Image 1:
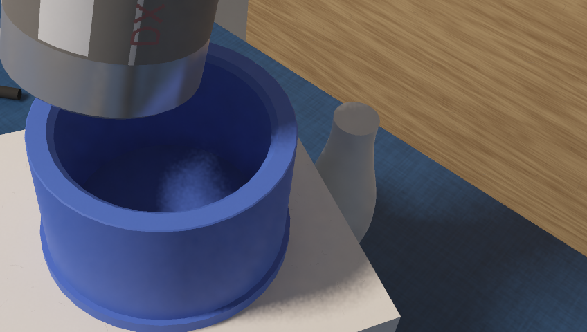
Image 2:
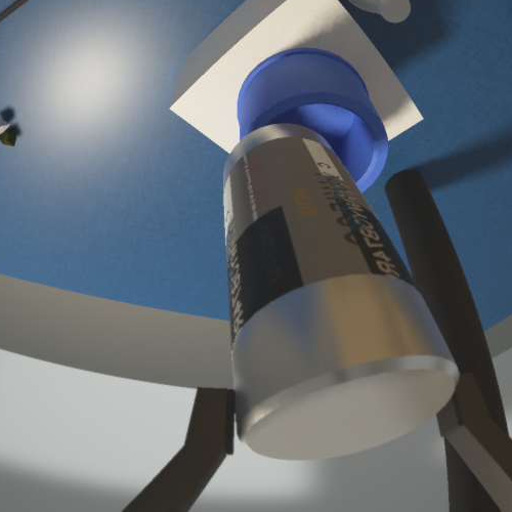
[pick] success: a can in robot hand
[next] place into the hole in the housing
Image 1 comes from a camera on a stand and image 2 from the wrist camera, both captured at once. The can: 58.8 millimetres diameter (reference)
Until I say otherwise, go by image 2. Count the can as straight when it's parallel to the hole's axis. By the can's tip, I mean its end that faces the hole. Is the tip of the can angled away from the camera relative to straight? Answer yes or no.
yes

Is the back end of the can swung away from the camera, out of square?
No

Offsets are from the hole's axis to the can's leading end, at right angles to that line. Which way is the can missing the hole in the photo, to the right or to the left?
It's missing it to the left.

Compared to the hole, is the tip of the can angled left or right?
Left.

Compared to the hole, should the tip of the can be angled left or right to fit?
Right.

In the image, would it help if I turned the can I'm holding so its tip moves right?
Yes
